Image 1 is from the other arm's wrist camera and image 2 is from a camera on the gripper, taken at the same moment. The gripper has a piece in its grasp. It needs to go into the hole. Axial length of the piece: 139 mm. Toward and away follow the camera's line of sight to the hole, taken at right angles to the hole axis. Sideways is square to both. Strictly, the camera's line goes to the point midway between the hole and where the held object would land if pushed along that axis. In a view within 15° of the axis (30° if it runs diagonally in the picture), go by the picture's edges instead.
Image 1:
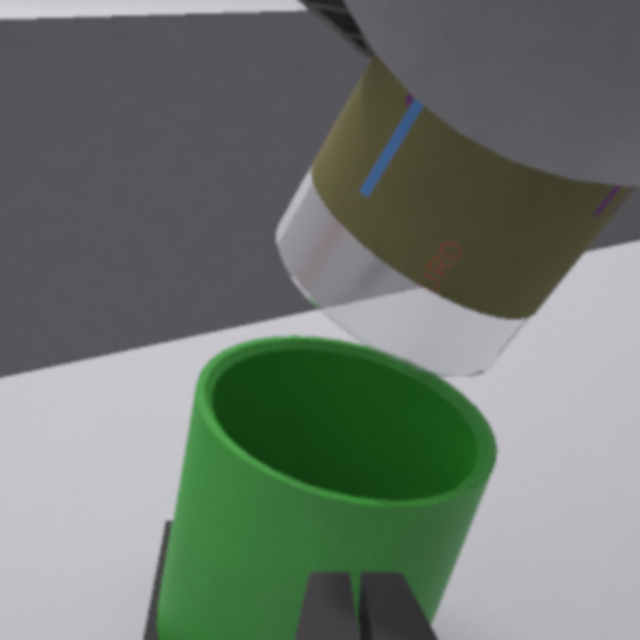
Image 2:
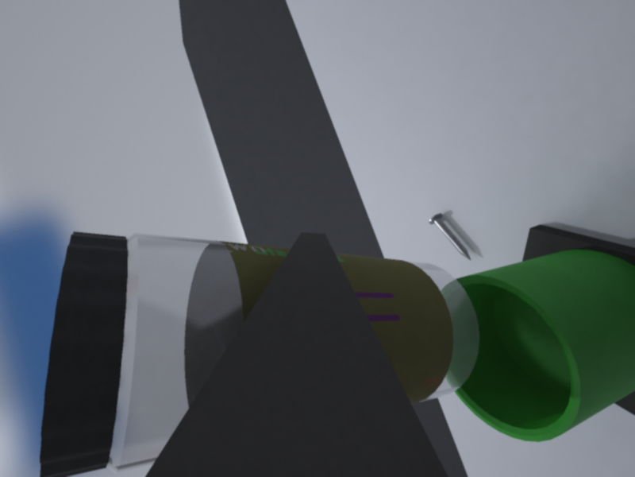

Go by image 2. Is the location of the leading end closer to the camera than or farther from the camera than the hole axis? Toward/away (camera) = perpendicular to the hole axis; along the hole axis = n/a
farther

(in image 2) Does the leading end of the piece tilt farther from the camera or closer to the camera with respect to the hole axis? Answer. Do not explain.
farther

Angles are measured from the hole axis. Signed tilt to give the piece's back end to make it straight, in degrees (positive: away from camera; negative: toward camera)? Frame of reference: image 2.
+15°

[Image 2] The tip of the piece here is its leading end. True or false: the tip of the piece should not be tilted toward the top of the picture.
False

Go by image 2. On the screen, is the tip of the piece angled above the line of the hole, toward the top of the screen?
No

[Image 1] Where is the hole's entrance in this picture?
(347, 410)

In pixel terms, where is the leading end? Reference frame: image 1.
(385, 295)

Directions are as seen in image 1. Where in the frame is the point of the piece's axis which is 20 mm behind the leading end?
(430, 229)

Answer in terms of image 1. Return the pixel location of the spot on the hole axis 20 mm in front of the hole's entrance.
(368, 335)

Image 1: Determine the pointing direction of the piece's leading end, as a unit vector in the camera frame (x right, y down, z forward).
[-0.45, 0.69, 0.57]

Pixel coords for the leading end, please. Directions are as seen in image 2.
(419, 327)

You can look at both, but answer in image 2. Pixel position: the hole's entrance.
(488, 354)

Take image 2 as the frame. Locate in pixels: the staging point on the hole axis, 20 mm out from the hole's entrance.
(456, 367)

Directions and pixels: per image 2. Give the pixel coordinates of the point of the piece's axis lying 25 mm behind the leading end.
(381, 329)

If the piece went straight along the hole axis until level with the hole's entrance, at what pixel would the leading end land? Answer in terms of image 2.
(450, 317)

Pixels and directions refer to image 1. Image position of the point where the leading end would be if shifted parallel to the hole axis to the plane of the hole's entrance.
(365, 366)

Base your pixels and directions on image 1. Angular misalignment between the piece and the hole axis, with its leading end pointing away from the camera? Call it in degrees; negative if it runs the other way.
1

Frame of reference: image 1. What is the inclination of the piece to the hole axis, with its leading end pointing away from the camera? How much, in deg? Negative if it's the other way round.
1
